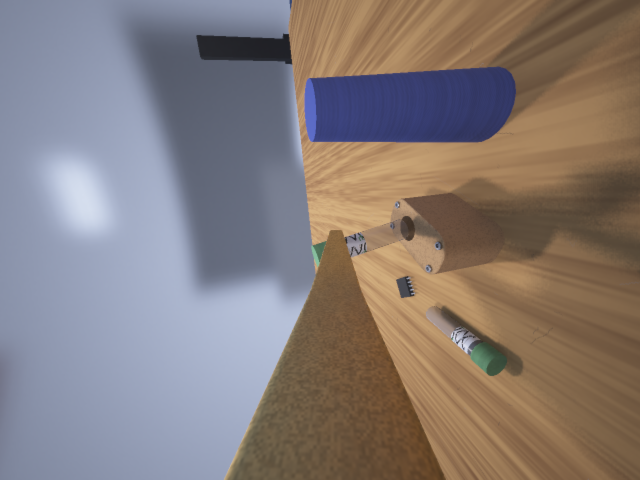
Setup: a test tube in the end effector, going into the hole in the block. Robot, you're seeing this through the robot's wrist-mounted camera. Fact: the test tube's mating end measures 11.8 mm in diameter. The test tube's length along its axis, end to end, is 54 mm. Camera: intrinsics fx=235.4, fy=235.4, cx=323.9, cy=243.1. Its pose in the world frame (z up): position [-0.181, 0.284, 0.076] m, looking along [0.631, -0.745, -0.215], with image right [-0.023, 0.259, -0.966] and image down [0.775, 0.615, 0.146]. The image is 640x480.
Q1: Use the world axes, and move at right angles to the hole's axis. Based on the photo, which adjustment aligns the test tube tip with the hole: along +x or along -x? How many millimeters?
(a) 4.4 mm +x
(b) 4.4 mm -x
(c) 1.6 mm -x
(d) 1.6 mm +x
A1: a

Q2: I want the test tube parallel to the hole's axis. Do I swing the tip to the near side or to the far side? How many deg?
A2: 1° to the far side

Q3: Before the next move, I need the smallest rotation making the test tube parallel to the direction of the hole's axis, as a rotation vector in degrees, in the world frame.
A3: [5, -7, 0]

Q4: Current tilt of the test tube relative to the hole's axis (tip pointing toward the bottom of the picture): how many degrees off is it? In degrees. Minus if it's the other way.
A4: -9

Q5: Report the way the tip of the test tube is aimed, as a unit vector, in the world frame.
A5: [-0.13, -0.09, -0.99]

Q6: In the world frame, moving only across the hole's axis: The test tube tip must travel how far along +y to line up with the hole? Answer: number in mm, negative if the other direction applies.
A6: -5.2

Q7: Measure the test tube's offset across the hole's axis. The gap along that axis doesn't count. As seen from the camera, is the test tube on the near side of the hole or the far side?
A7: near

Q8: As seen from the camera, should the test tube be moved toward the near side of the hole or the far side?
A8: far

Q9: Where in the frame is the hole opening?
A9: x=407, y=228

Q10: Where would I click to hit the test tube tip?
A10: x=403, y=228

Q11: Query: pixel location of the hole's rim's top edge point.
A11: x=405, y=215

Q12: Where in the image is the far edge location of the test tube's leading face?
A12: x=398, y=229

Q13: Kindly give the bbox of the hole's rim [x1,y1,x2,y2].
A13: [400, 215, 414, 240]

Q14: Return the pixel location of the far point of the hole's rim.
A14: x=400, y=229

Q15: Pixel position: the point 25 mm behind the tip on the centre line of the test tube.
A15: x=364, y=241

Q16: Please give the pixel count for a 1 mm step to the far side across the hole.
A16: 0.9

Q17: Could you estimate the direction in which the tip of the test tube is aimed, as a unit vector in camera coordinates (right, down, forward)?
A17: [0.93, -0.30, 0.20]

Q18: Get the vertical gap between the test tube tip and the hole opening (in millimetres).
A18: 7.0

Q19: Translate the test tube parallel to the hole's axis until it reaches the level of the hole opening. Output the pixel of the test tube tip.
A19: x=413, y=227

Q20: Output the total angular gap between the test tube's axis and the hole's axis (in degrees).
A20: 9
